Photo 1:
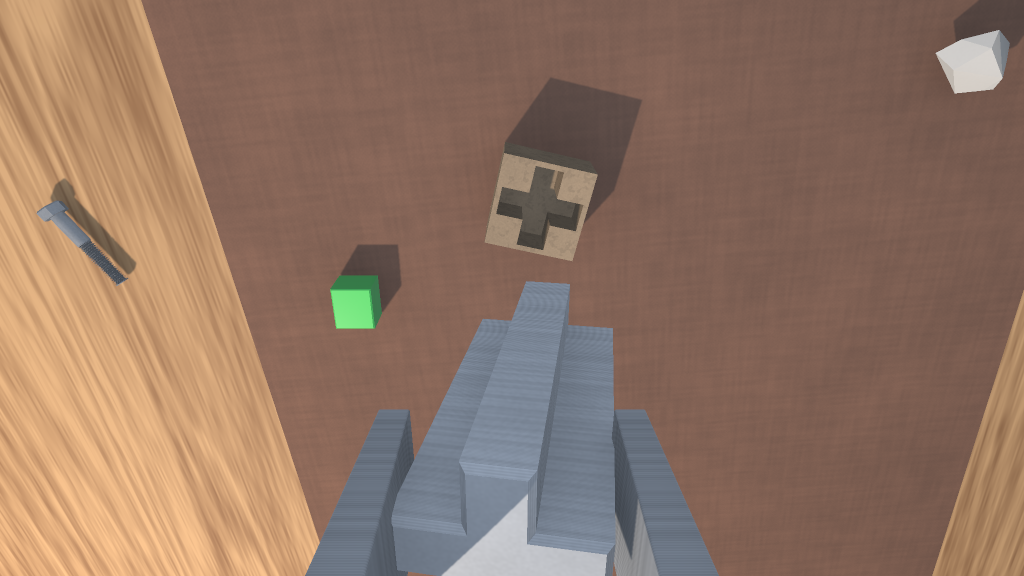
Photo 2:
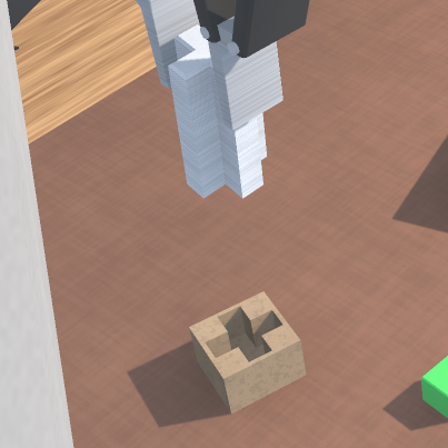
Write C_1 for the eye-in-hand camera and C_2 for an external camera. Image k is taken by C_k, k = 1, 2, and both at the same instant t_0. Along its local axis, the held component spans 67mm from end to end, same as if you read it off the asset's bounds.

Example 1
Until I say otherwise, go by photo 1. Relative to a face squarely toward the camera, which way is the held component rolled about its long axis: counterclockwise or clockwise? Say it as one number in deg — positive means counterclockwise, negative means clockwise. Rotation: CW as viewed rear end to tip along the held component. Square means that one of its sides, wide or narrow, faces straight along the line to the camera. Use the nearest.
10
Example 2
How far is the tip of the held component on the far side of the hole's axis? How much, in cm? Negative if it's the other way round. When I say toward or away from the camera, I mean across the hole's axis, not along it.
0.57
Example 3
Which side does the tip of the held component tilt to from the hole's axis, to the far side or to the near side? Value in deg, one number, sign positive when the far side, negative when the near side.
4
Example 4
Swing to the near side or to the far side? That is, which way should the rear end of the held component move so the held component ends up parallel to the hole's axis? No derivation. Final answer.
Far side
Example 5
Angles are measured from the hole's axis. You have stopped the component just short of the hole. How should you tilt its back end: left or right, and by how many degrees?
Right, 9°
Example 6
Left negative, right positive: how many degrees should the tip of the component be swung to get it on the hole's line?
-9°
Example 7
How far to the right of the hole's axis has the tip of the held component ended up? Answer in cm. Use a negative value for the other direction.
-0.29
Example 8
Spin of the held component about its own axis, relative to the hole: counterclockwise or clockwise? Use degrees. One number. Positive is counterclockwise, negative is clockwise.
13
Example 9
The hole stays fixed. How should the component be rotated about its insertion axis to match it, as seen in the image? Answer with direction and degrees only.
clockwise 13 degrees
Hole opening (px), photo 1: (539, 209)
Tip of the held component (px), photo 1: (546, 340)
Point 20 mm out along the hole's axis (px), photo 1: (542, 225)
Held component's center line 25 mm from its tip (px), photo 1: (534, 395)
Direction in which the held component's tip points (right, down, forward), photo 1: [0.16, -0.37, 0.91]
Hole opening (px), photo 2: (244, 333)
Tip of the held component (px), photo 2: (227, 171)
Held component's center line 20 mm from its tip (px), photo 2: (223, 138)
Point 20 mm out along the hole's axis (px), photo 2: (237, 301)
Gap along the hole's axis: 9.12 cm
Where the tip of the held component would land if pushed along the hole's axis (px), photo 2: (258, 328)
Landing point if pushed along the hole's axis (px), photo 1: (534, 224)
